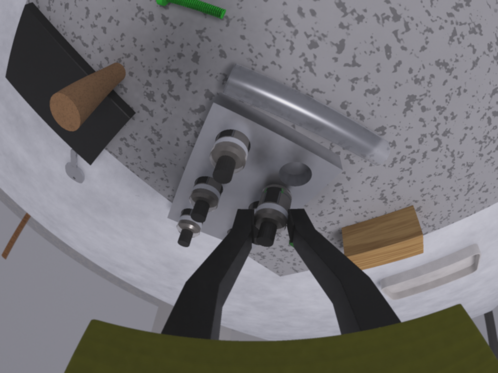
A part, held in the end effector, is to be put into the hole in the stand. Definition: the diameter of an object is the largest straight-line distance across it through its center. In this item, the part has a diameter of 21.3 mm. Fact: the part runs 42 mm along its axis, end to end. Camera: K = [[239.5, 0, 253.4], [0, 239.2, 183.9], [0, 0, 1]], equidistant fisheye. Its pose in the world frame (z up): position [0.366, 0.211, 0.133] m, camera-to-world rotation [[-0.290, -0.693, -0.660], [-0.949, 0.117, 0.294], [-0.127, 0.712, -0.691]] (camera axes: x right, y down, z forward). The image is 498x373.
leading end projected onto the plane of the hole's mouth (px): (277, 189)

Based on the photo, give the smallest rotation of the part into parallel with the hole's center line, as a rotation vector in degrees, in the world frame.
[6, -4, 0]
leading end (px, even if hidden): (277, 193)

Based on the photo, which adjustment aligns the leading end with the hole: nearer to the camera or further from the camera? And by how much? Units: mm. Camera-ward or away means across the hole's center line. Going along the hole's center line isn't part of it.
nearer, 15.4 mm

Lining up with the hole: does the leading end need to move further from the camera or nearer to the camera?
nearer
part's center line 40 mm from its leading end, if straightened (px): (273, 242)

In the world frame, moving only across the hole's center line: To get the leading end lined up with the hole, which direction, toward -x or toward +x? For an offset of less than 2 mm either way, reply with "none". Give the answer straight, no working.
+x

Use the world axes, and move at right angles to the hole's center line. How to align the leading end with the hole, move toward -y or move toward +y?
-y
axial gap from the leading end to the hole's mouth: 3.8 mm

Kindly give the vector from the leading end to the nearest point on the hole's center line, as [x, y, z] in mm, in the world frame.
[12.3, -14.8, 0.0]

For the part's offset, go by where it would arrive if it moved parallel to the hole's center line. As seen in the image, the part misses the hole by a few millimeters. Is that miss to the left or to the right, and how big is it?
To the left, 11.6 mm

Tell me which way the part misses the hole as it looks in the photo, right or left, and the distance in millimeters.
Left, 11.6 millimeters
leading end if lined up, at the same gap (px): (295, 178)

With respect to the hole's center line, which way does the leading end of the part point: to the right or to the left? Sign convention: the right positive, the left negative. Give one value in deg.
7.0

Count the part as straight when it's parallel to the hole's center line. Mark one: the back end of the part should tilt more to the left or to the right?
right
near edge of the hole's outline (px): (296, 161)

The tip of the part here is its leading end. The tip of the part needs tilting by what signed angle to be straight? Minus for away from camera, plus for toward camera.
+2.2°

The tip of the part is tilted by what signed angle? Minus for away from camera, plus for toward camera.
-2.2°
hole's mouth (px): (295, 174)
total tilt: 7.4 degrees
